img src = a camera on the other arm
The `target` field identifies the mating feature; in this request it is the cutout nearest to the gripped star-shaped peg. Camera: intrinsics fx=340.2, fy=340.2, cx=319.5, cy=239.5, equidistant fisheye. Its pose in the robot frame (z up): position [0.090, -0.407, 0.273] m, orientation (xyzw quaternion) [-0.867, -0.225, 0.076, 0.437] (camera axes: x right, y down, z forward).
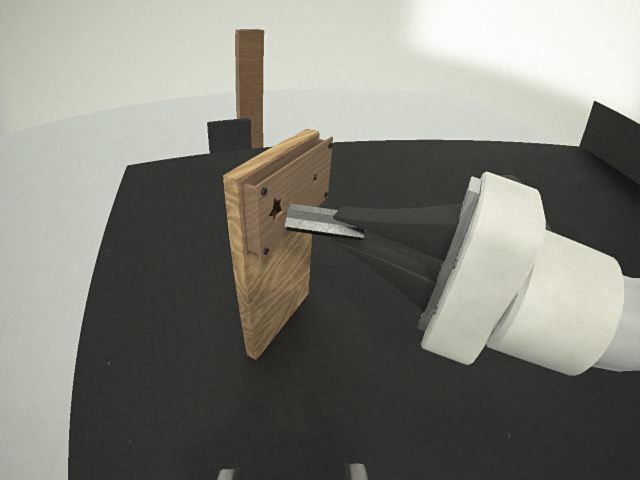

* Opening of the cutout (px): (277, 209)
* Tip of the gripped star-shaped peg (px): (287, 217)
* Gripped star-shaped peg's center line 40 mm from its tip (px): (352, 226)
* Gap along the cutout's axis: 11 mm
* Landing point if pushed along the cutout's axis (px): (272, 211)
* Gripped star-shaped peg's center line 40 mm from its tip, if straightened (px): (347, 238)
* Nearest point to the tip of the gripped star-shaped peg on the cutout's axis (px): (291, 214)

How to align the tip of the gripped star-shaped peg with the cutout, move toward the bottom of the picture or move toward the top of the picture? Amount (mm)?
Up, 2 mm

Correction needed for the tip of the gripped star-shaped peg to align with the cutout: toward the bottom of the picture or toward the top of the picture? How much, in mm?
Up, 2 mm

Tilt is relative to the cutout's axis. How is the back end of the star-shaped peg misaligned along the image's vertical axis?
Tilted up

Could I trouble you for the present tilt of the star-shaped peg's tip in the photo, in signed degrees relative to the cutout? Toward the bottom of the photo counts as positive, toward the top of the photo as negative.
+11°

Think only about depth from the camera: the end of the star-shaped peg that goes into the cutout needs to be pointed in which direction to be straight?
Away from the camera

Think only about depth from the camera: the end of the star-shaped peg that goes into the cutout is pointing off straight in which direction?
Toward the camera

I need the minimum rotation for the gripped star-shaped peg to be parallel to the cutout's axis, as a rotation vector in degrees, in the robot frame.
[0, -1, -20]

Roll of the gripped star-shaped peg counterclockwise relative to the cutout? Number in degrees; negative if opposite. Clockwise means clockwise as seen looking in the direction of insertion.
5

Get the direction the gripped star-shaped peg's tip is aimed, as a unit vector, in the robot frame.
[-0.94, -0.34, 0.02]

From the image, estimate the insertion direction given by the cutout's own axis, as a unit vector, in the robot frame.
[-1.00, 0.00, 0.00]

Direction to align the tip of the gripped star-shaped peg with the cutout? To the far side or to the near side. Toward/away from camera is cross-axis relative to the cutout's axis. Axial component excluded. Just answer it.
Far side
